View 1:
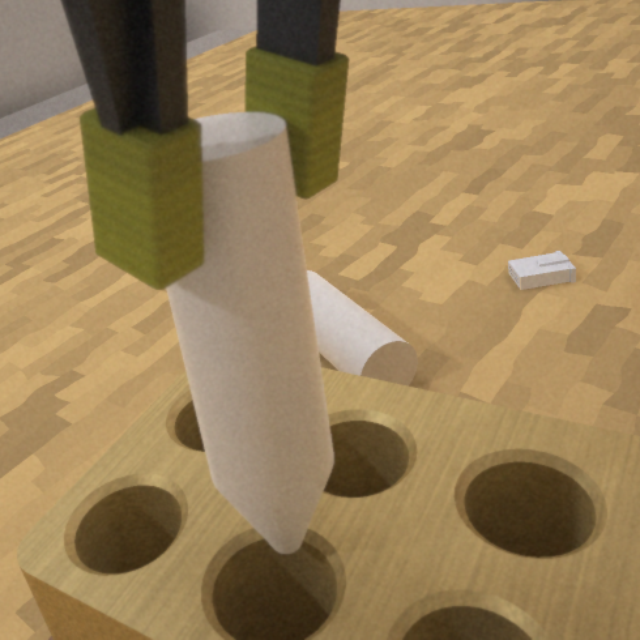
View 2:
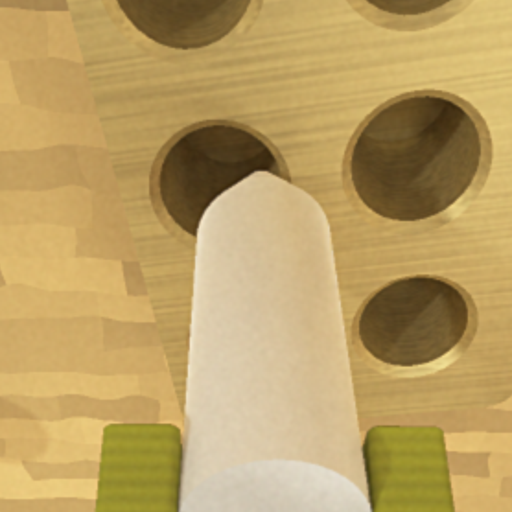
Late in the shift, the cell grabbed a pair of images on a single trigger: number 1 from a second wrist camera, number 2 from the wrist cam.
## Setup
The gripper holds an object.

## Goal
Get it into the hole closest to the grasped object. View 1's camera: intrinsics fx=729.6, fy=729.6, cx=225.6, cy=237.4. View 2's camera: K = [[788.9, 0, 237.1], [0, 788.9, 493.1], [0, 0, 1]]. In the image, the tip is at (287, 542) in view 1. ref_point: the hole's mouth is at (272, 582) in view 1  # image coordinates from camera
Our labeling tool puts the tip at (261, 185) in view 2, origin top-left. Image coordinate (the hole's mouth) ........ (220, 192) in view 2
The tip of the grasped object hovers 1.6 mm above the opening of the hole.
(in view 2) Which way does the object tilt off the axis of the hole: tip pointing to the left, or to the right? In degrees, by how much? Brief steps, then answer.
Tip at (261, 185)
50 mm back along its center line: (267, 335)
If it were straight, that would be at (256, 335)
The difference has a component of 10.7 px to the right
At about 6.16 px/mm, that's 10.7 / 6.16 = 1.7 mm
Its back end leans asin(1.7 / 50) = 2° that way, so its tip points to the left
Answer: 2° left
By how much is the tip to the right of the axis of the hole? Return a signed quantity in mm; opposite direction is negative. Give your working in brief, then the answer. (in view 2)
Tip at (261, 185), hole at (220, 192)
Gap along the axis ≈ 1.6 mm
Pushed straight in, it lands at (261, 181)
Its miss has a component of 40.4 px to the right
Scale that way ≈ 4.83 px/mm
Offset = 40.4 / 4.83 = 8.4 mm
Answer: 8.4
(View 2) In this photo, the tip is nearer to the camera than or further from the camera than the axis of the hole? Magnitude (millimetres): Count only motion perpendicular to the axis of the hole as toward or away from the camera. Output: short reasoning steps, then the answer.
View 2: tip at (261, 185), hole at (220, 192)
View 1: tip at (287, 542), hole at (272, 582)
Let g be the gap along the axis, d the offset away from view 2's camera, and s the offset to the right in view 2
s ≈ 8.4 mm
In view 2 it looks -2.3 mm out along the axis: 0.46 g + 0.89 d - 0.05 s = -2.3
In view 1 it looks 6.7 mm out along the axis: 0.63 g - 0.63 d + 0.45 s = 6.7
Solving: g = 1.7 mm, d = -3.0 mm
Answer: 3.0 mm nearer
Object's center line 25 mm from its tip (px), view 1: (269, 450)
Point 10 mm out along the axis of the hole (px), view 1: (263, 547)
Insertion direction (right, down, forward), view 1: [0.20, 0.88, 0.43]
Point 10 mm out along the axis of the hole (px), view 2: (217, 216)
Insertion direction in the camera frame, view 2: [0.04, -0.75, 0.67]
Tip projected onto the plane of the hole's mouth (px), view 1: (288, 547)
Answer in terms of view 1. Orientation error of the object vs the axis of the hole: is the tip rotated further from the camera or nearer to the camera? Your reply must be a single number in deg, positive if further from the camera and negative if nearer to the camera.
-1
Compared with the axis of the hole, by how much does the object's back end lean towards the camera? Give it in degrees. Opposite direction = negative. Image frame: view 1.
-1
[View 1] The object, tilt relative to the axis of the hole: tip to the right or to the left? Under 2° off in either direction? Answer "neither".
neither
